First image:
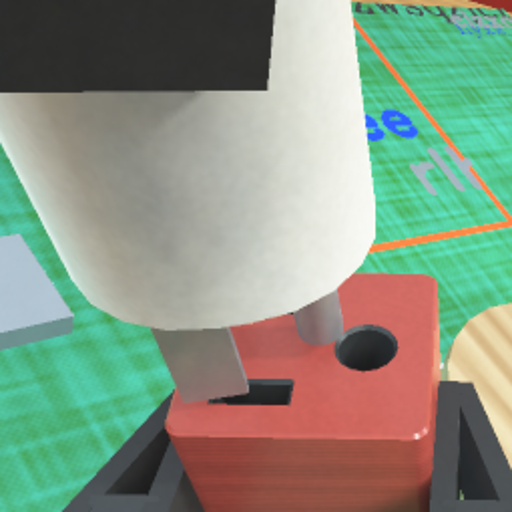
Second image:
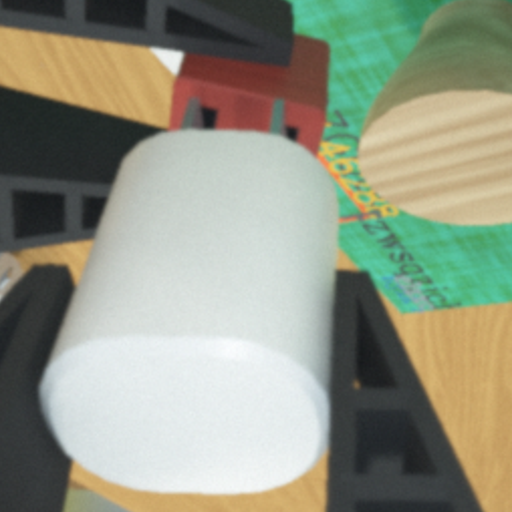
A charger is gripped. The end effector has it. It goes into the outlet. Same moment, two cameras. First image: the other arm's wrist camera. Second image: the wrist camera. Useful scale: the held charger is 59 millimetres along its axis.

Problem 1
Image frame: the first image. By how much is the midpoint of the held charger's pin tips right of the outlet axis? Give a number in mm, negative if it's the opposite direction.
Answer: -4.4
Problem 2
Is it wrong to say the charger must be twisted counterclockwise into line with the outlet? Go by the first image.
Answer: Yes
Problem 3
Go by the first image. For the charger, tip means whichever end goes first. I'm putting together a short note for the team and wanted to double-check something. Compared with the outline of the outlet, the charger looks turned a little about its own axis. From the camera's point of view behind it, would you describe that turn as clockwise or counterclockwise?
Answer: Counterclockwise
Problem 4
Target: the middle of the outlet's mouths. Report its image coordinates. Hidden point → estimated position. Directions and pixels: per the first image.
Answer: (310, 346)
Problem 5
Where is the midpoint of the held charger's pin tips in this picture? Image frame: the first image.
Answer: (265, 341)
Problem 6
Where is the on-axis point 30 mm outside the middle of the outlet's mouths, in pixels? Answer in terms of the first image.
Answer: (251, 74)
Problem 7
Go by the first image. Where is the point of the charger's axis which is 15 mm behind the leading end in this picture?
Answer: (230, 224)
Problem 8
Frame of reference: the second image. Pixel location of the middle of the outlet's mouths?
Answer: (240, 166)
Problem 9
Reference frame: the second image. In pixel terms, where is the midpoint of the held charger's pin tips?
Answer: (241, 145)
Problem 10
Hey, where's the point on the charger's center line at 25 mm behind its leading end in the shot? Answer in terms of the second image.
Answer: (223, 242)
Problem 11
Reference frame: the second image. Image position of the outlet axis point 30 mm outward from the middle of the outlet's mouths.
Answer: (218, 287)
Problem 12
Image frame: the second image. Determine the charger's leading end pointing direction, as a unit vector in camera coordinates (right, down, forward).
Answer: [-0.01, -0.72, 0.69]
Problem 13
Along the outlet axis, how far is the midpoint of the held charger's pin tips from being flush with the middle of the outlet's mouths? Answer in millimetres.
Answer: 1.0 mm
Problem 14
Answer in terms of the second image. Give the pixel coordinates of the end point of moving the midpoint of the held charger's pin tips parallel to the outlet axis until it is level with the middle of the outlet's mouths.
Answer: (242, 142)
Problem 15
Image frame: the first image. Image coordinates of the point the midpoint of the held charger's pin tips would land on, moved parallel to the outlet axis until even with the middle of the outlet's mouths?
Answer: (267, 348)
